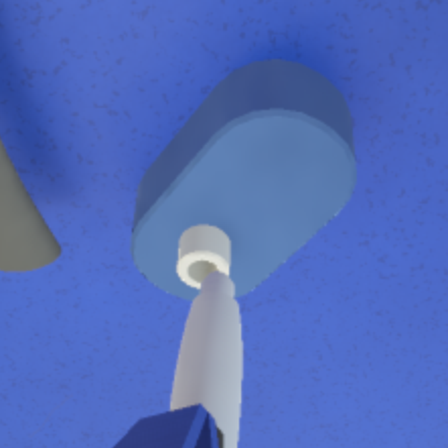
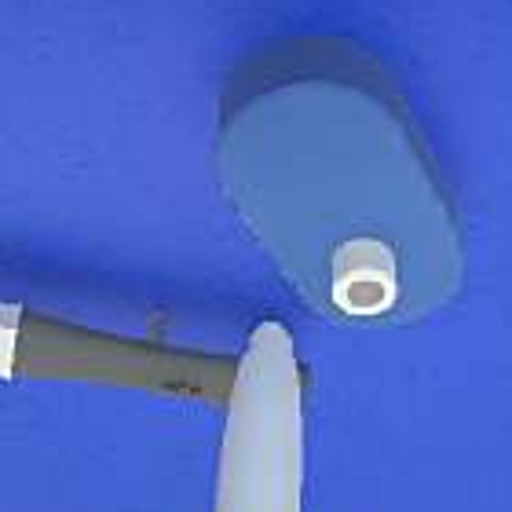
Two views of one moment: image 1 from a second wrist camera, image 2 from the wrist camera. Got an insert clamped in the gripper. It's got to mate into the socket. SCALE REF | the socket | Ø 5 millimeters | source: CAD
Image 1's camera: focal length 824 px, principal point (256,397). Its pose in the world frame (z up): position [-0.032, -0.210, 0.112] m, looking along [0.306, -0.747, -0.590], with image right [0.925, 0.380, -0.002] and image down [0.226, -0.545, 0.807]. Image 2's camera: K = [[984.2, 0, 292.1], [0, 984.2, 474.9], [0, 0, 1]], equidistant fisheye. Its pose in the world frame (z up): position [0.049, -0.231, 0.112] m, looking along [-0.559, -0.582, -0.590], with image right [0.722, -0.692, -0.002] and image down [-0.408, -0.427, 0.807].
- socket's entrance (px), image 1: (203,272)
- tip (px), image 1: (218,279)
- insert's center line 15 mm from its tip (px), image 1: (209,366)
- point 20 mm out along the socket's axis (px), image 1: (197,373)
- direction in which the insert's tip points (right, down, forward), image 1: [0.04, -0.79, 0.61]
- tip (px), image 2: (271,331)
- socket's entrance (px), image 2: (365,294)
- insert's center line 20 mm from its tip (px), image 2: (259,479)
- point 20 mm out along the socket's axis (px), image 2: (373,413)
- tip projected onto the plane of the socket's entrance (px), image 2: (273,241)
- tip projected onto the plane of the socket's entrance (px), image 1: (221,201)
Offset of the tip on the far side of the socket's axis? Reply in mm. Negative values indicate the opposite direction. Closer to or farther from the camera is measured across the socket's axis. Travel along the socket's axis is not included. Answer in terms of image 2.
-9.2
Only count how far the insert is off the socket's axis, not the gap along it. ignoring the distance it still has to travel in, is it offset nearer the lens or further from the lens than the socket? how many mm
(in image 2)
nearer the lens, 9.2 mm
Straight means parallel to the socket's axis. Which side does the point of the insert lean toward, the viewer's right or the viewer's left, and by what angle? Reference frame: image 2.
The viewer's right, 2°
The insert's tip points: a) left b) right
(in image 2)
b
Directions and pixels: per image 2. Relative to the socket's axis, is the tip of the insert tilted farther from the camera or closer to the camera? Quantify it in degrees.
closer, 1 degree
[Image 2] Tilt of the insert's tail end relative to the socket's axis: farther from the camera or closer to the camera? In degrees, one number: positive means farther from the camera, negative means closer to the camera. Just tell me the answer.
+1
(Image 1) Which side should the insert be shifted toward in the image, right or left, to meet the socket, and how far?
Left, 2.2 mm
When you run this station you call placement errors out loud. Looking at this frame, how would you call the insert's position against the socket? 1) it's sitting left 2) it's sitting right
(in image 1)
2
